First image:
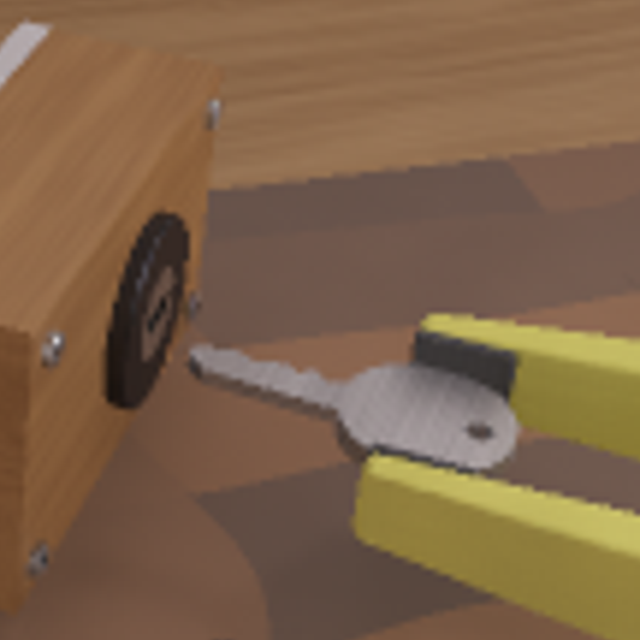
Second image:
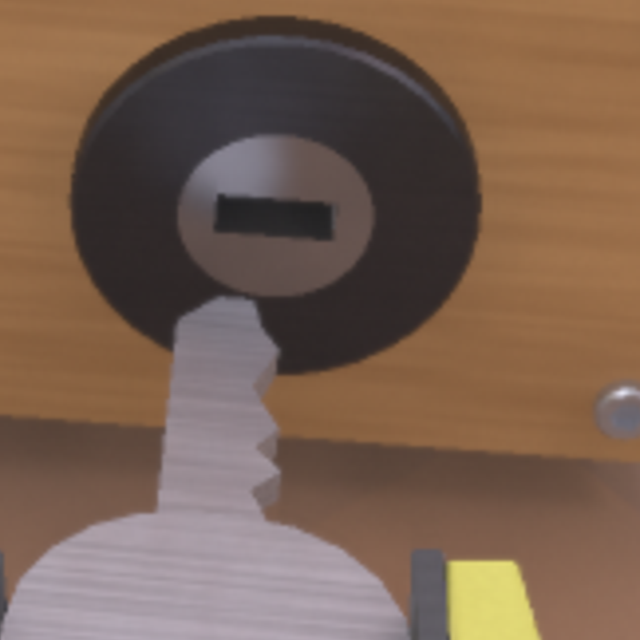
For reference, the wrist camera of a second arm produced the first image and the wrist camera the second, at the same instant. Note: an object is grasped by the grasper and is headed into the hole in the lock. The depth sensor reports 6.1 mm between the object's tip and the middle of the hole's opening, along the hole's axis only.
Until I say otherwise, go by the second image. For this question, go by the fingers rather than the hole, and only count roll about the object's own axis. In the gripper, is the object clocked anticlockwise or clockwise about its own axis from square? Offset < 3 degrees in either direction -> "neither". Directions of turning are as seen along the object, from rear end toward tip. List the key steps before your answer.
Across its tip, its midline runs from (218, 310) to (251, 314)
Square in the fingers, that would run from (218, 312) to (251, 312)
So it's rolled about 6° clockwise
=> clockwise

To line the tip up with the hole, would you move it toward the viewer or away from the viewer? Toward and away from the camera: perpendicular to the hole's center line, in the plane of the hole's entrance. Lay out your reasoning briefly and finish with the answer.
The second image: tip at (234, 312), hole at (275, 217)
The first image: tip at (190, 356), hole at (157, 314)
Let g be the gap along the axis, d the offset away from the second image's camera, and s the offset to the right in the second image
s ≈ -2.7 mm
In the second image it looks 6.6 mm out along the axis: 0.57 g + 0.82 d + 0.01 s = 6.6
In the first image it looks 6.1 mm out along the axis: 0.98 g + 0.14 d + 0.17 s = 6.1
Solving: g = 6.1 mm, d = 3.8 mm
=> toward
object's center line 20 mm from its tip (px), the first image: (326, 396)
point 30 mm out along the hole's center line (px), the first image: (363, 366)
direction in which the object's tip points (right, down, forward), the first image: [-0.91, -0.28, 0.32]
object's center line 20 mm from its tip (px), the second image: (219, 510)
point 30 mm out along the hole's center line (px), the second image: (272, 500)
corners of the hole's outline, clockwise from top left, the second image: (217, 193), (338, 203), (333, 241), (213, 231)
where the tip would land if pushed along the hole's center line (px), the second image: (236, 261)
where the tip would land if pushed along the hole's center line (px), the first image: (149, 345)

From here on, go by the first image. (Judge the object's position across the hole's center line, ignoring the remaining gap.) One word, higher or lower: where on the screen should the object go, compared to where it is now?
higher

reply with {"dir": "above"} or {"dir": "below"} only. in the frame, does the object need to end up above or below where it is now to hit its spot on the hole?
{"dir": "above"}

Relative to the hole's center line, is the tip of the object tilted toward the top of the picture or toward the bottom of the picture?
up

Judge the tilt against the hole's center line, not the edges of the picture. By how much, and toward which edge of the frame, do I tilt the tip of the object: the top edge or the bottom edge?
2° toward the bottom edge
